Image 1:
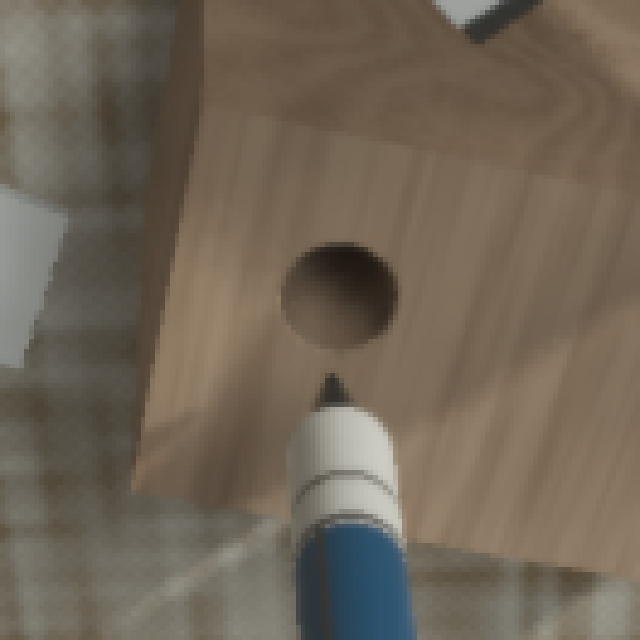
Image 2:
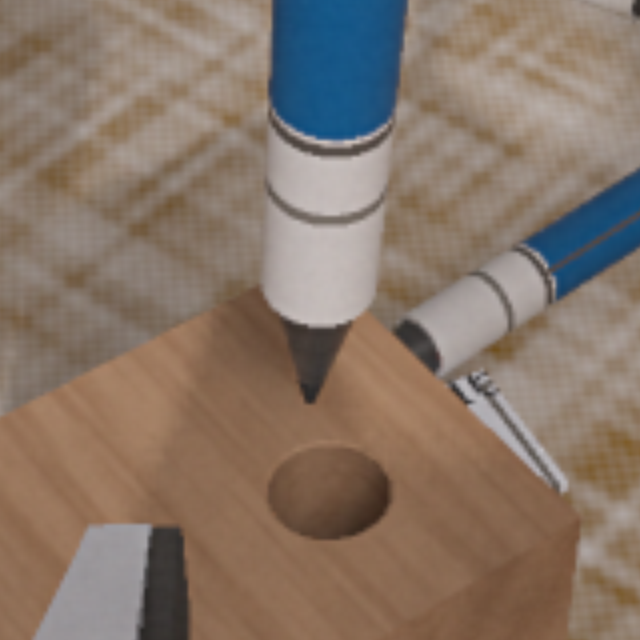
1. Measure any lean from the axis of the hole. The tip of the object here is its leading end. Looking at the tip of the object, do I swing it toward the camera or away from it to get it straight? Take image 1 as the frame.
Toward
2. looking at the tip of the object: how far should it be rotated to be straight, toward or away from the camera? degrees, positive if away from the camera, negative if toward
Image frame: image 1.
-6°
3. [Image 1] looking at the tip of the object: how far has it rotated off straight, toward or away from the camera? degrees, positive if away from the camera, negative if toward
+6°
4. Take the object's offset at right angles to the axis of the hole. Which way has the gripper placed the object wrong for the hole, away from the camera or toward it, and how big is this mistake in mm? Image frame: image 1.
Away from the camera, 3.1 mm.
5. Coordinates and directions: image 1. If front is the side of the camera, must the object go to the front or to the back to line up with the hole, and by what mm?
To the front, 3.1 mm.
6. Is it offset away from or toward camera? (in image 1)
Away
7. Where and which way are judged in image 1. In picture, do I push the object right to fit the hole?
Yes
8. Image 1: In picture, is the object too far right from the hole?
No
